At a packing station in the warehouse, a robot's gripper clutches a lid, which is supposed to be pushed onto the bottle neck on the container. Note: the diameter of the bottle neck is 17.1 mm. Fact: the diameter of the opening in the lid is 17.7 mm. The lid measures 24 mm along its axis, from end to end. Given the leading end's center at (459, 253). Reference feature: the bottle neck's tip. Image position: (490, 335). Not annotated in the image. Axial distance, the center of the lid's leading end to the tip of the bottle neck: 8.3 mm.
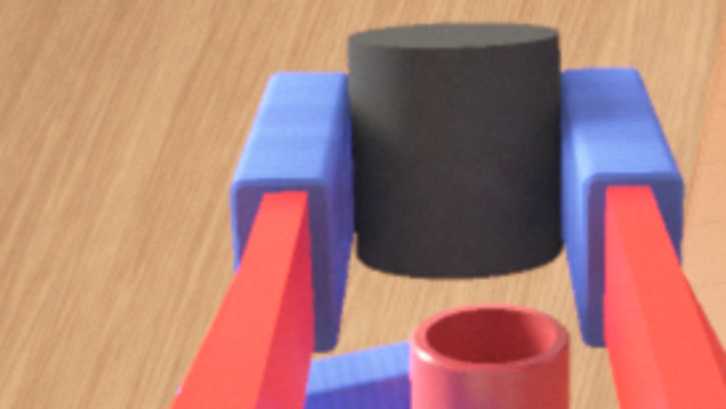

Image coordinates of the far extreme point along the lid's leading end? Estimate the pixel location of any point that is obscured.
(460, 228)
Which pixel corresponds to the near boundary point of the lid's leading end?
(458, 280)
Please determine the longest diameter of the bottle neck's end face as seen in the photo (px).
160 px
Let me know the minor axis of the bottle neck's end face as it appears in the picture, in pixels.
68 px
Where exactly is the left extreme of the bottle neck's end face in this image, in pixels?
(410, 336)
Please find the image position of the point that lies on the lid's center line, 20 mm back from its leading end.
(454, 67)
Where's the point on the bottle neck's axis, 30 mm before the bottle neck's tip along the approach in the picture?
(487, 63)
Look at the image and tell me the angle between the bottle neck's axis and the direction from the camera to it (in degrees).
65°
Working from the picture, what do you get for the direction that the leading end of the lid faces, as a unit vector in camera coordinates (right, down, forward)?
[0.03, 0.98, 0.18]
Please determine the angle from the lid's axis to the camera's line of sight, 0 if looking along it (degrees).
75°
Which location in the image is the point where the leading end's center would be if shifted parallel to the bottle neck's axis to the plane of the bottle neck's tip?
(460, 324)
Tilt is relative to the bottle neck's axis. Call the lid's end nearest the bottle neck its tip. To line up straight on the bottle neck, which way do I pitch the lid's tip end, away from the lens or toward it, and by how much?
Away from the lens, 8°
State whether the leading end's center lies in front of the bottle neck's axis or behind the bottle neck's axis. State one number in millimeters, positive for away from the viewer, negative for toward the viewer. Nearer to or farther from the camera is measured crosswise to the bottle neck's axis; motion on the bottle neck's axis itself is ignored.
2.8
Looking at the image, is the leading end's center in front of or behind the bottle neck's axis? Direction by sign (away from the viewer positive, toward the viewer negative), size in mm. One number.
2.8
